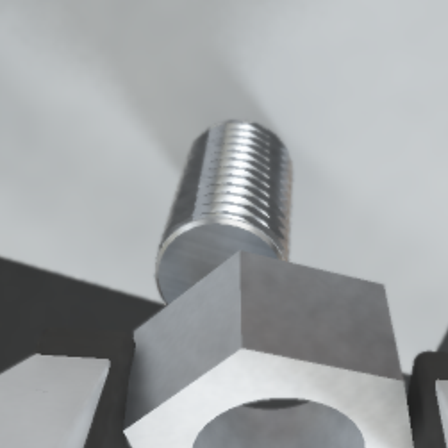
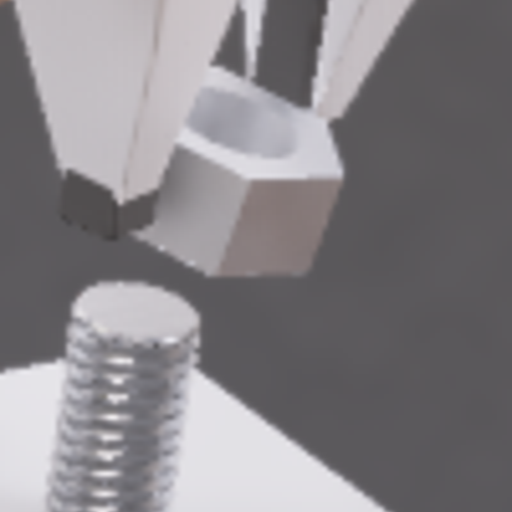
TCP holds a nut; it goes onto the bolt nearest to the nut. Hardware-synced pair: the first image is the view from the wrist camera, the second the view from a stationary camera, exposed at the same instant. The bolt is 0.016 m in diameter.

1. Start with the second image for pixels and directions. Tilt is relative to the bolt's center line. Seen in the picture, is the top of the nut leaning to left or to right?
right
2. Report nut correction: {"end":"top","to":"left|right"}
{"end":"top","to":"left"}
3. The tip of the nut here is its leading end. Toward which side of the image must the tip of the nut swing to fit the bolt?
Right
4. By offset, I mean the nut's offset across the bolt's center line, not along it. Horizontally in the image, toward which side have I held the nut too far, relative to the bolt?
The right.
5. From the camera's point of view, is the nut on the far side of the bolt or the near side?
The far side
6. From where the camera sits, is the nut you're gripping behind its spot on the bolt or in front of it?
Behind
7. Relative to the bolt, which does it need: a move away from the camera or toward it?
toward
